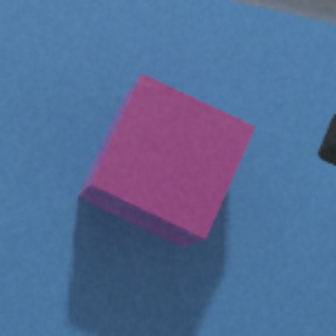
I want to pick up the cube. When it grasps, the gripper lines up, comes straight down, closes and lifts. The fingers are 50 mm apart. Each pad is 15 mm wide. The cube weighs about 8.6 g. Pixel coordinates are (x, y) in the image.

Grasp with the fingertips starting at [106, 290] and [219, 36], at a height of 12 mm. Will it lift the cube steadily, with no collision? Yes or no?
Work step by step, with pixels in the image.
Way in: clear.
The fingers overlap it by 9 mm from their tips.
Width at the pads: 20 mm
Once gripped, the pads press on it head-on.
Weight: about 8.6 g
Center of mass: [163, 163], 0 mm horizontally from the middle of where it's gripped
The pads can hold that.
Answer: Yes
